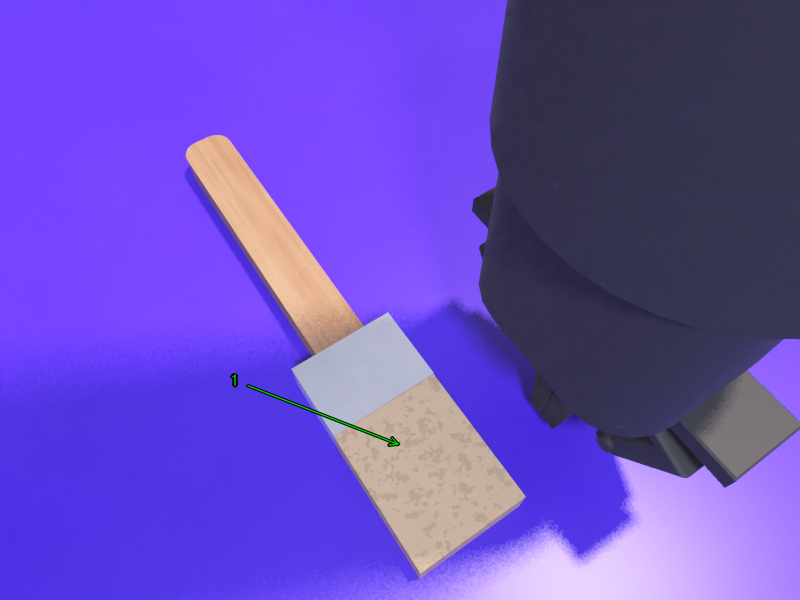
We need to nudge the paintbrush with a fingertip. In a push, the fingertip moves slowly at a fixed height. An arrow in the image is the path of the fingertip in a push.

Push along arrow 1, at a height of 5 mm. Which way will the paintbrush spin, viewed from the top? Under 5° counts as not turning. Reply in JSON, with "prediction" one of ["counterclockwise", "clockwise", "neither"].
{"prediction": "counterclockwise"}
